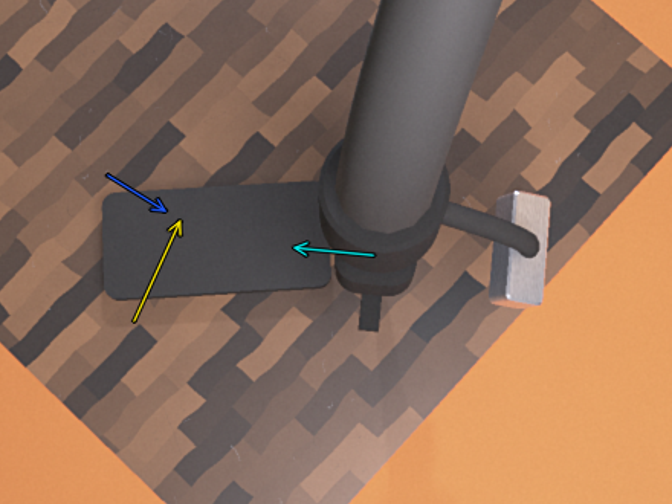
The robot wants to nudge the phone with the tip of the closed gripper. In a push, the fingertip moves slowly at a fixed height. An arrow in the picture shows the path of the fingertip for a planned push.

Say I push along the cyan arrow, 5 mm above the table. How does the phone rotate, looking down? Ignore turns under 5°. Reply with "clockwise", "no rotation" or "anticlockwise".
no rotation
